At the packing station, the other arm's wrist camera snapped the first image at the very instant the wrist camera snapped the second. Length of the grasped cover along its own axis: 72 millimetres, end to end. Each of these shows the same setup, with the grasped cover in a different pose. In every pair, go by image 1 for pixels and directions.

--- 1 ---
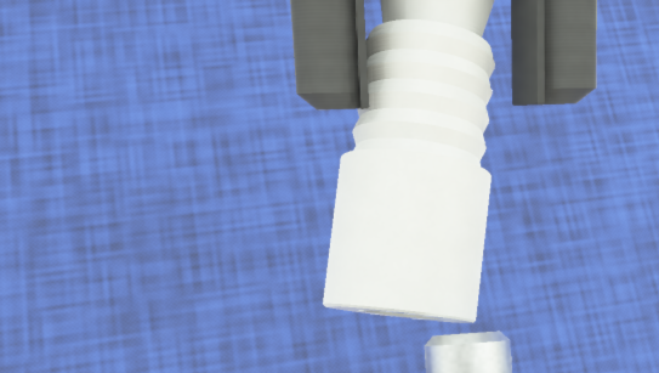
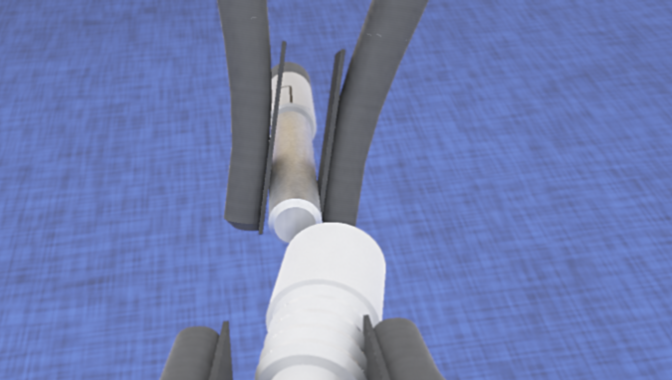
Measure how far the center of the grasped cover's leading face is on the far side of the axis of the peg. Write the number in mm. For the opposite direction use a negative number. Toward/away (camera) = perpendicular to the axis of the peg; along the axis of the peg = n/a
7.1
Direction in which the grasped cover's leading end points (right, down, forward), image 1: [-0.11, 0.99, -0.07]

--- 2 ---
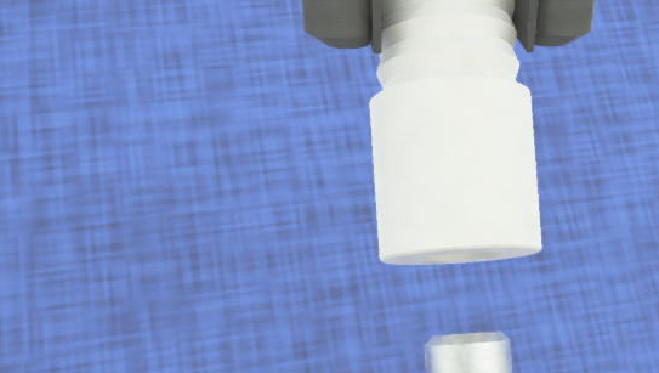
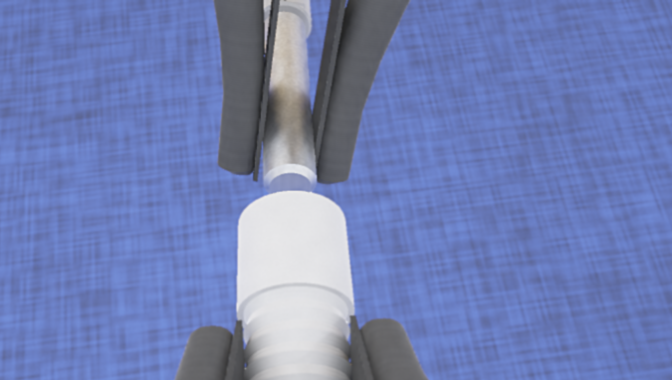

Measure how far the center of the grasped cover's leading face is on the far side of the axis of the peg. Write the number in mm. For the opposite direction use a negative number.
0.0
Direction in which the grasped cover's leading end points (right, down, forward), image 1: [0.07, 1.00, -0.04]
